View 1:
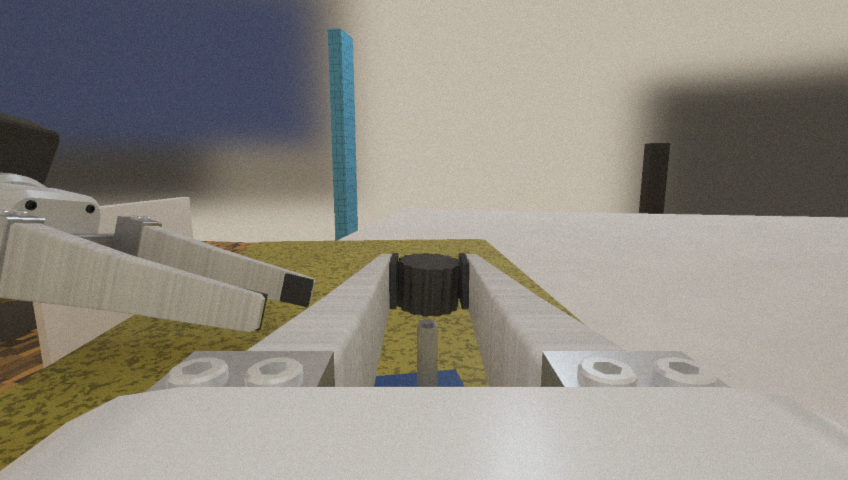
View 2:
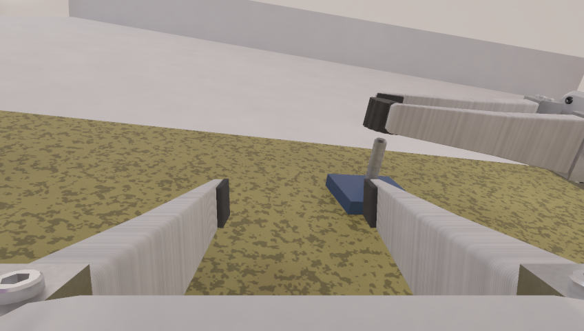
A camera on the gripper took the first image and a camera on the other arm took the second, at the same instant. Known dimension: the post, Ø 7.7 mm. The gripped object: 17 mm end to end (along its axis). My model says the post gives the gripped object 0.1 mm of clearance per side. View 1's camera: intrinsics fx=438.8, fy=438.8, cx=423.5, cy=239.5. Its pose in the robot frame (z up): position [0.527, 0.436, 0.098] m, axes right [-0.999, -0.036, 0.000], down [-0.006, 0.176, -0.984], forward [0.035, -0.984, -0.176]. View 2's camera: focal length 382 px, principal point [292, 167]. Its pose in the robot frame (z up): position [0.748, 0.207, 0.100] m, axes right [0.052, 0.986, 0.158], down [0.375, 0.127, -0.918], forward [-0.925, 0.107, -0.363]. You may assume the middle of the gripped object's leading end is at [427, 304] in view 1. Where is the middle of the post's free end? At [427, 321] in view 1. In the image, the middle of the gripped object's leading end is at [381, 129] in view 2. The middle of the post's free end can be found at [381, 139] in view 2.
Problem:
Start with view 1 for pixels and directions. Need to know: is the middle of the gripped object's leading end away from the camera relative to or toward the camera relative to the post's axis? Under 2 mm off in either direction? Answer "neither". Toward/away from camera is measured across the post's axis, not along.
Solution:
neither
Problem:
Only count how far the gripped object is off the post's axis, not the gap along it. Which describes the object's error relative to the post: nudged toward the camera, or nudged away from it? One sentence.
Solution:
It's nudged away from the camera.
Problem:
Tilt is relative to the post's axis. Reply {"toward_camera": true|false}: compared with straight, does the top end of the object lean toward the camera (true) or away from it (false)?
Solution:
{"toward_camera": true}
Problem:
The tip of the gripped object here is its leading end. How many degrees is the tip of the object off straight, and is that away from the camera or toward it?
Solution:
3°, away from the camera
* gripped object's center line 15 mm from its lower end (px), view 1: [429, 265]
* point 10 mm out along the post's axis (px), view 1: [427, 295]
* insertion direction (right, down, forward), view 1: [0.00, 0.98, 0.18]
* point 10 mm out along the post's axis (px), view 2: [385, 123]
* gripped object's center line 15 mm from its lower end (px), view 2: [388, 104]
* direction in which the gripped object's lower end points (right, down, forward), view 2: [-0.20, 0.93, 0.31]
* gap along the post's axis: 6 mm
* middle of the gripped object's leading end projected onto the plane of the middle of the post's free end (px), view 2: [378, 138]
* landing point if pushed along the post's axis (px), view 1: [427, 319]
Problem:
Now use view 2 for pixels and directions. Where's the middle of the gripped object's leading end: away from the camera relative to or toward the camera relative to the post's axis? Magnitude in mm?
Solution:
toward, 1 mm
